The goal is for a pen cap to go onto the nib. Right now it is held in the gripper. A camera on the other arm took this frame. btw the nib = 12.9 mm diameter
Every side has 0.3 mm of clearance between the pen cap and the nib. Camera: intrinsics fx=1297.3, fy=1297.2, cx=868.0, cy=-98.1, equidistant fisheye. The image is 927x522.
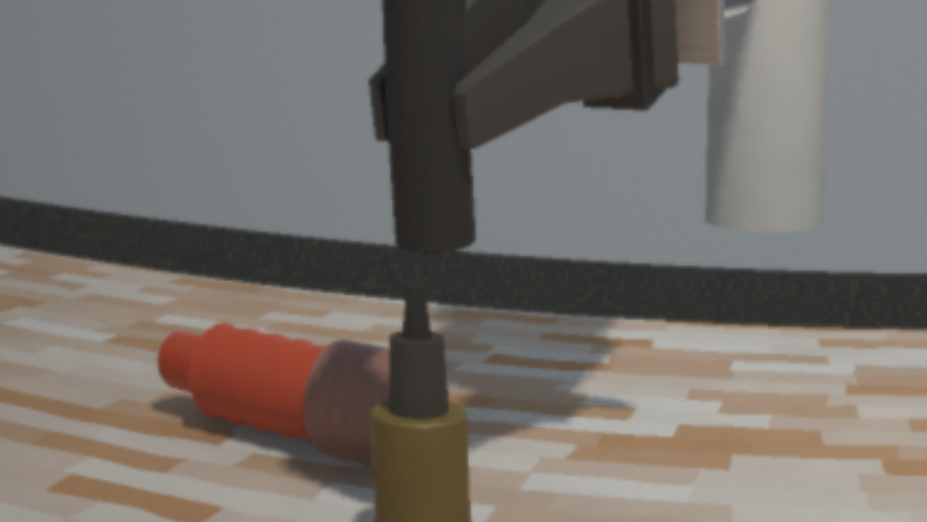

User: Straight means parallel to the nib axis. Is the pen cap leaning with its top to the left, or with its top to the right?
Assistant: Top to the left

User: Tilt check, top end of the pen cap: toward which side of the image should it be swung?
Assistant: Right

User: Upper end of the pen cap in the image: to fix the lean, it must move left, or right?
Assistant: right

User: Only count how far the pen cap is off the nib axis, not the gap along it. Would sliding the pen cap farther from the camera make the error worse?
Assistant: Yes

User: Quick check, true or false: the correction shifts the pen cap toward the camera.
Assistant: True

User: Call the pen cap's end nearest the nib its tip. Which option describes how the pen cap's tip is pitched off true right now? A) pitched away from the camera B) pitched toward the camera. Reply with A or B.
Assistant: A

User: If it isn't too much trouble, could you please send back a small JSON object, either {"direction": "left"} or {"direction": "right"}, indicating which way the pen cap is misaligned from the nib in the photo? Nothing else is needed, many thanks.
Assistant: {"direction": "right"}

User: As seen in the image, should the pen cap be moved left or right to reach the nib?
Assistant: Left

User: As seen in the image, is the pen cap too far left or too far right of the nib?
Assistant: Too far right
